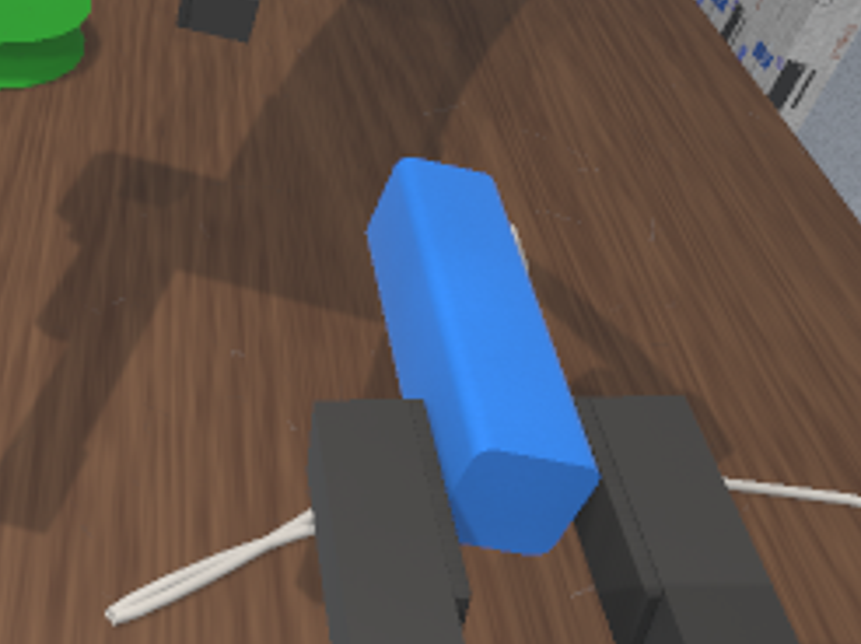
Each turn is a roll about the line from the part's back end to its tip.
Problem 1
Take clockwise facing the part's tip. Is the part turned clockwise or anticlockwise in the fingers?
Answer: anticlockwise
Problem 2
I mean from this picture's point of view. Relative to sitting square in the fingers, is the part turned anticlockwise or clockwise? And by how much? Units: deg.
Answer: clockwise, 15°
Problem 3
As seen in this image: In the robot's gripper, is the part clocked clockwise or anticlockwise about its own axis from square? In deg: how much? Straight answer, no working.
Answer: clockwise, 15°
